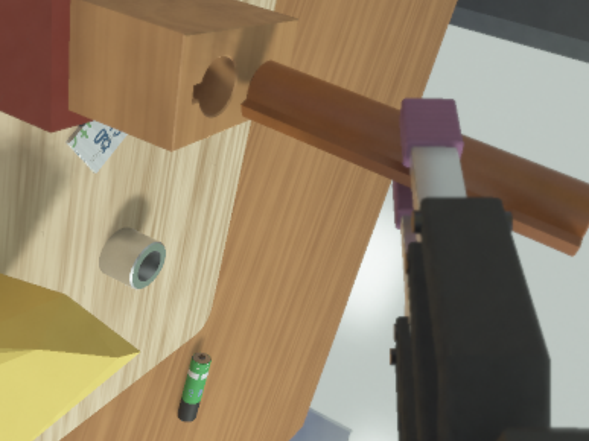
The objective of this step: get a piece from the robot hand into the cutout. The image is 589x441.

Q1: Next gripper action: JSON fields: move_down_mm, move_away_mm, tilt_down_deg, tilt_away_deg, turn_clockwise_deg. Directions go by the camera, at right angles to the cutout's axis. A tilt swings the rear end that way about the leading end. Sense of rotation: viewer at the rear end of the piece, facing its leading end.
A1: {"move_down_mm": 4.2, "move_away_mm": -11.8, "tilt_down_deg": -3, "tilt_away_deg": -1, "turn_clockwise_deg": 27}
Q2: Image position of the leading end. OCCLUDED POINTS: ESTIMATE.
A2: (261, 87)
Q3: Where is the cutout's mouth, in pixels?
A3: (219, 86)
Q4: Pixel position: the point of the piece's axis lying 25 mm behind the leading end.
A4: (331, 115)
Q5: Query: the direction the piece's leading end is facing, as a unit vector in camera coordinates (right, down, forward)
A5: [-0.88, -0.38, 0.27]
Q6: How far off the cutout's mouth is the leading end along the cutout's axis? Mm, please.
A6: 7.3 mm
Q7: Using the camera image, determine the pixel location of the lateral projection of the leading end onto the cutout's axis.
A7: (239, 94)
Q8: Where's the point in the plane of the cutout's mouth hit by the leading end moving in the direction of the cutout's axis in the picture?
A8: (242, 80)
